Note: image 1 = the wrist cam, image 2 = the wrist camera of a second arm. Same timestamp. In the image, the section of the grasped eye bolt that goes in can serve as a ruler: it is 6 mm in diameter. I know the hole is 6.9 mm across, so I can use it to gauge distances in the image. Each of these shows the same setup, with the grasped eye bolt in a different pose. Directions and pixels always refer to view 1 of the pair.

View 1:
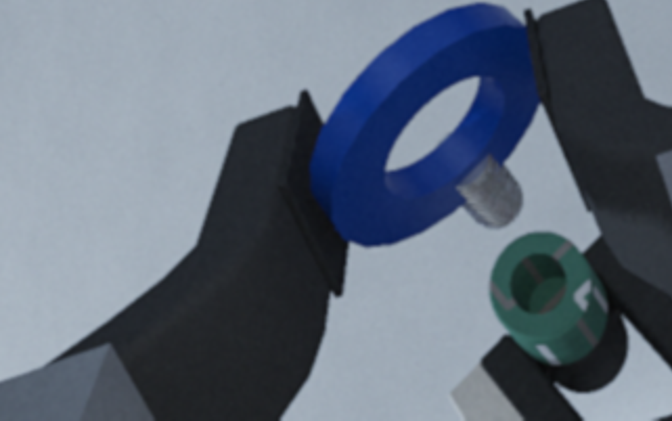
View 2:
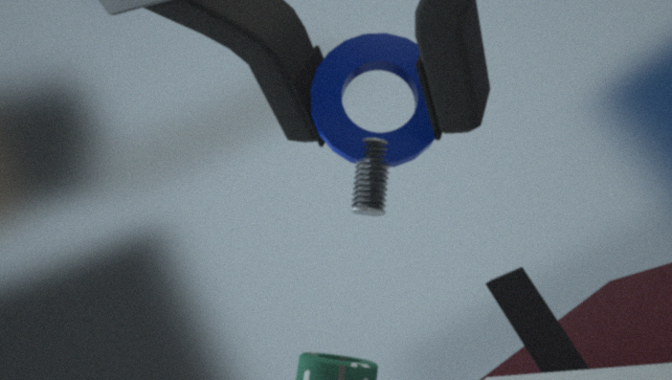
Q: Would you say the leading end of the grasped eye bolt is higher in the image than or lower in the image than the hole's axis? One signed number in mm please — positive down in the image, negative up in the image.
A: -0.3
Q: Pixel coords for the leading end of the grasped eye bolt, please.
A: (496, 200)
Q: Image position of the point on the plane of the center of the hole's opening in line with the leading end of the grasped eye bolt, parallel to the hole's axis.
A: (553, 279)

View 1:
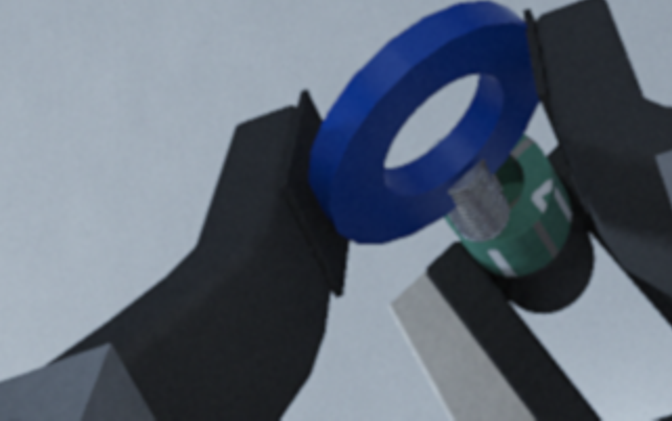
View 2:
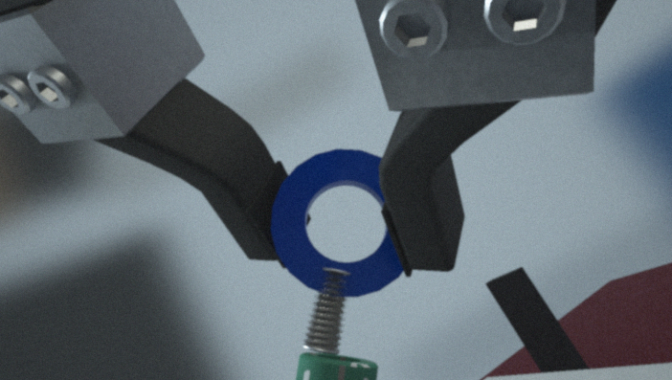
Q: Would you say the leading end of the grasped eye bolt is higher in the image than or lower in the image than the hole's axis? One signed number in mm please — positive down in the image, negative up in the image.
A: 3.5
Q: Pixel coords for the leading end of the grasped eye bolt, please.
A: (481, 213)
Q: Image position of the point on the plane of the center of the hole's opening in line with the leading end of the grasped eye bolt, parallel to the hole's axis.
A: (483, 217)

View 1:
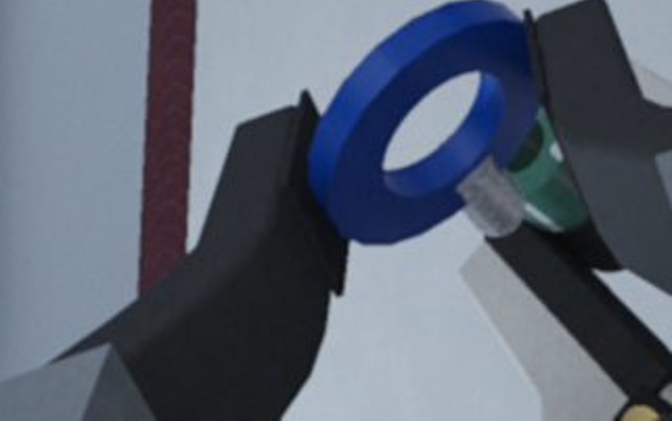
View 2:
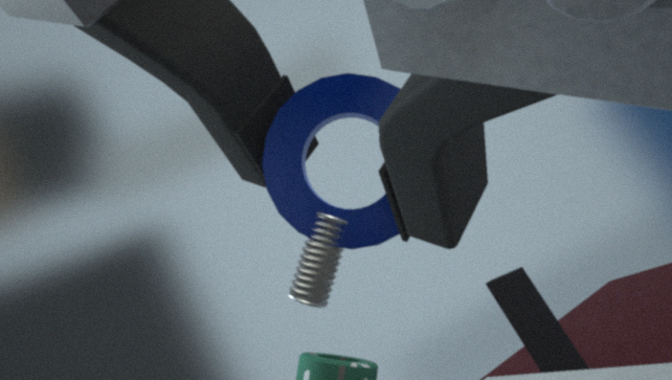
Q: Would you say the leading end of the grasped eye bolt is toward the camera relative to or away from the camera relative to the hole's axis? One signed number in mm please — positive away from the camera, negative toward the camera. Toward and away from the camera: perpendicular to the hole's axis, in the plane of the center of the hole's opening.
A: -9.8
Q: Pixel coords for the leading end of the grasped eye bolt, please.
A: (498, 208)
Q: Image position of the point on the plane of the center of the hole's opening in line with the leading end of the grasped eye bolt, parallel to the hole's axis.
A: (539, 238)

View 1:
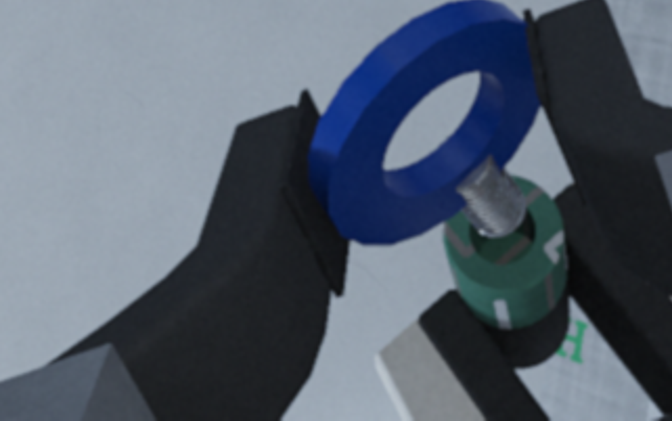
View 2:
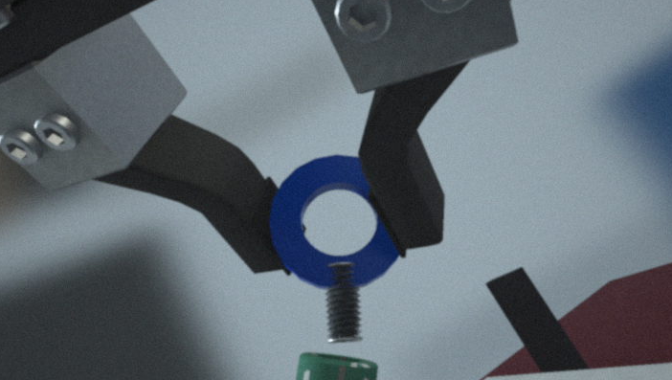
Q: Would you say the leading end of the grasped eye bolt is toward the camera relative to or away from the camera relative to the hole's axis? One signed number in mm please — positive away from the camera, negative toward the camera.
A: 1.2
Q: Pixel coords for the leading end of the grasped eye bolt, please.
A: (498, 208)
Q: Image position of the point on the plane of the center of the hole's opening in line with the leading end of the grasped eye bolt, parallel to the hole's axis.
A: (500, 219)

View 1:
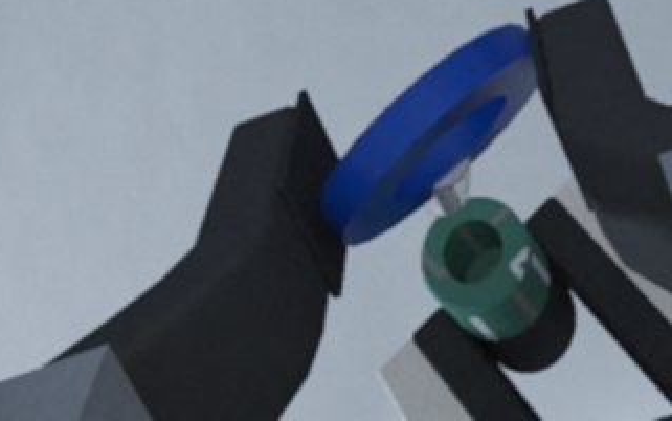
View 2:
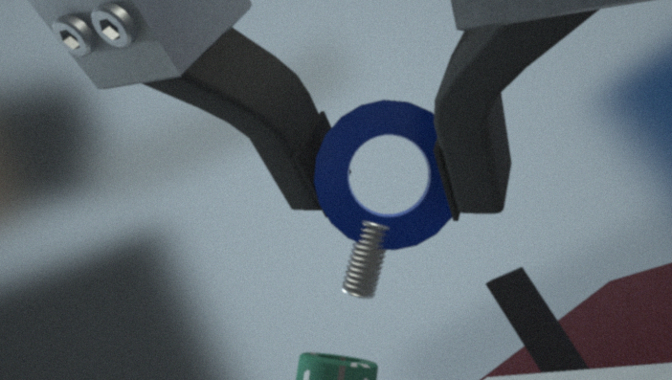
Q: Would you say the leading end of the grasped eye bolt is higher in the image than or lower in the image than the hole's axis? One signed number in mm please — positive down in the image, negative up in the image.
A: -2.7
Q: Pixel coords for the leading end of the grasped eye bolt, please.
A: (441, 187)
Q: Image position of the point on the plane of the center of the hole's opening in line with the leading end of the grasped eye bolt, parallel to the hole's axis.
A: (471, 226)
